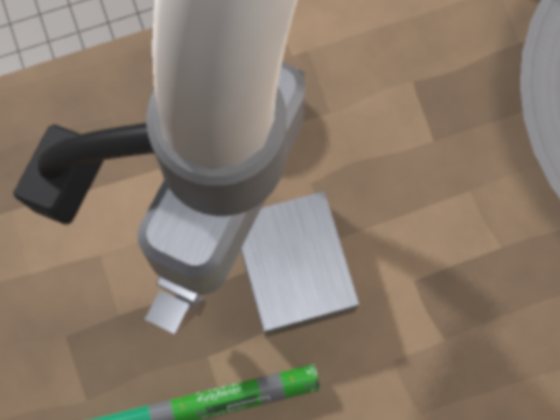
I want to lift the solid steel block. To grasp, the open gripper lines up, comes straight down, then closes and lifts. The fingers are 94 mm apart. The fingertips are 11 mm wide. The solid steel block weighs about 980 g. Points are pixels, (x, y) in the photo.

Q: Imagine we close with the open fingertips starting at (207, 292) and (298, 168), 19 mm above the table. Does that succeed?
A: No
